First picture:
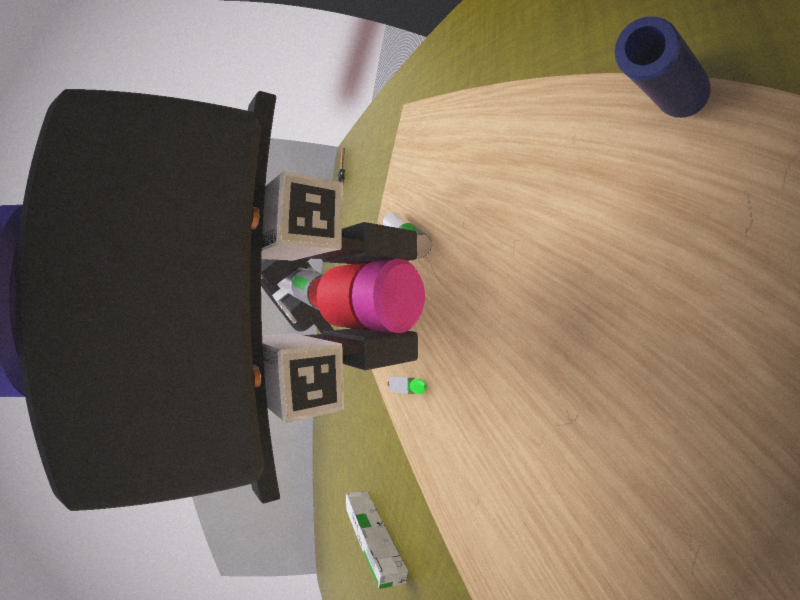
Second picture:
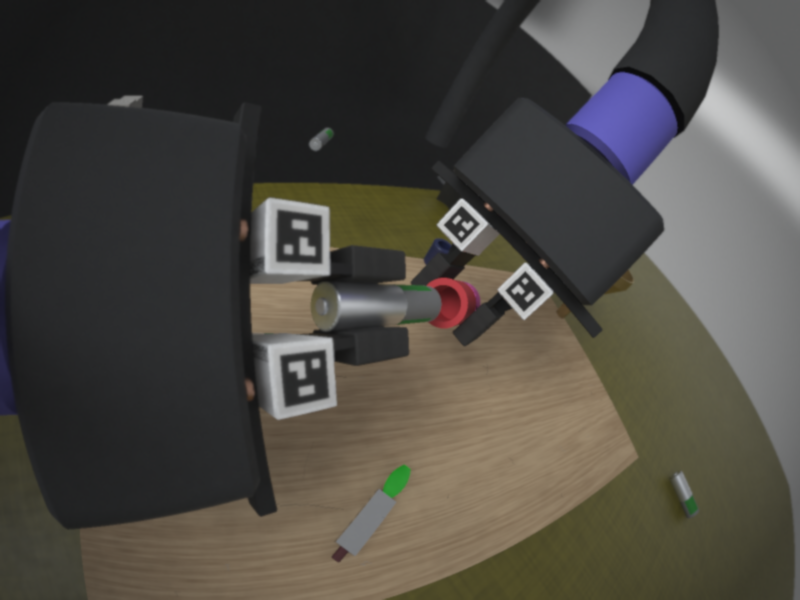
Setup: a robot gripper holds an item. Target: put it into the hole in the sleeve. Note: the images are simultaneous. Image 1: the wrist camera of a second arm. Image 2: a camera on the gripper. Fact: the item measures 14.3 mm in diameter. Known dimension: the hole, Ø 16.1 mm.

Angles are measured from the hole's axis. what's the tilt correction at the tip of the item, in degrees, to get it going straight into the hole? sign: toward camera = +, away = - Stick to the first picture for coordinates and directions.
-11°
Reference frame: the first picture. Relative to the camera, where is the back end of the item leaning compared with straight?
Away from the camera
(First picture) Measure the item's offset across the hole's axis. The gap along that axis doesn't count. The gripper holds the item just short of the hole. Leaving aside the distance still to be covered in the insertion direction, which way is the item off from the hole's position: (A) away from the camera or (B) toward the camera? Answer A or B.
A
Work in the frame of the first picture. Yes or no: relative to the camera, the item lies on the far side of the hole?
Yes
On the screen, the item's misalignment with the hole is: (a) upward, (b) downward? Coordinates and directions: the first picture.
(a) upward
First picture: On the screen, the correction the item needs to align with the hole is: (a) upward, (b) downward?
(b) downward
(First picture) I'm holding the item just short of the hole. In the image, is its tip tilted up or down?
Down
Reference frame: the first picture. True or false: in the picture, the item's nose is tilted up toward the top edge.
False
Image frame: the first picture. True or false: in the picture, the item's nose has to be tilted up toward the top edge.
True
